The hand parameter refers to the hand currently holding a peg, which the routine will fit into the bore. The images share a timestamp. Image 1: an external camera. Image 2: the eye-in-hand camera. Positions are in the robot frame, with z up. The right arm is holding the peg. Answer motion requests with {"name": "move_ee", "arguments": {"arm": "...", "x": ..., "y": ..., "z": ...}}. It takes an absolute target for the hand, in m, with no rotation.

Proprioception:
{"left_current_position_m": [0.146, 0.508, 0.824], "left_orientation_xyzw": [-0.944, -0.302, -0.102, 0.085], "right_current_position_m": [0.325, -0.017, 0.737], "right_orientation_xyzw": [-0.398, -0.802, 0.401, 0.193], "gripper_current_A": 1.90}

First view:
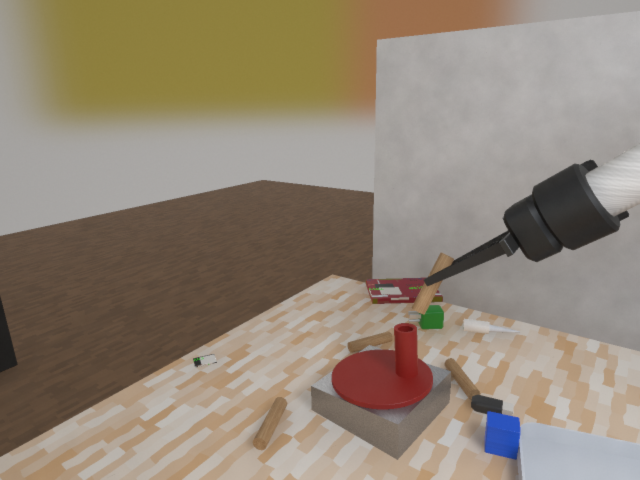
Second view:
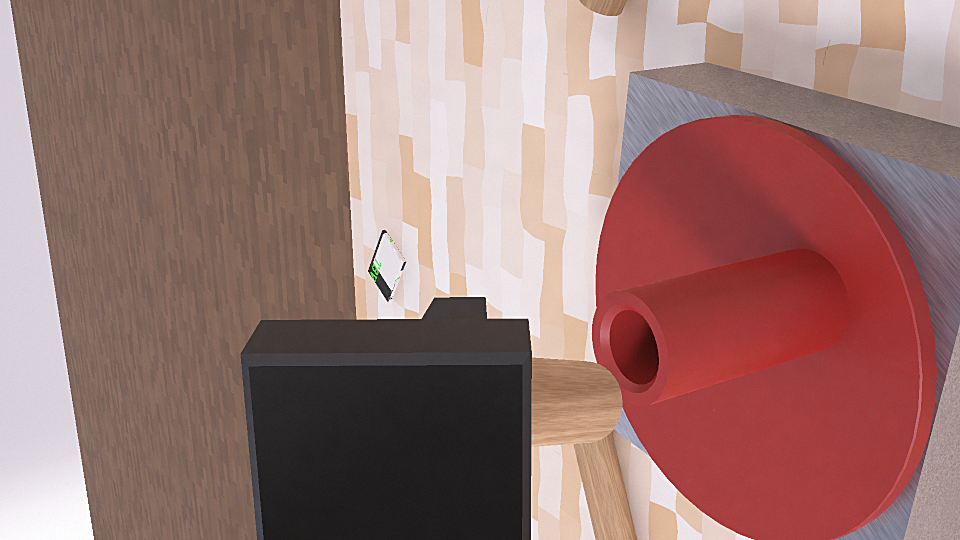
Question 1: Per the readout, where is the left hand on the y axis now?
0.508
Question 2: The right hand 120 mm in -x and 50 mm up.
{"name": "move_ee", "arguments": {"arm": "right", "x": 0.205, "y": -0.017, "z": 0.787}}
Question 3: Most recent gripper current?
1.90 A
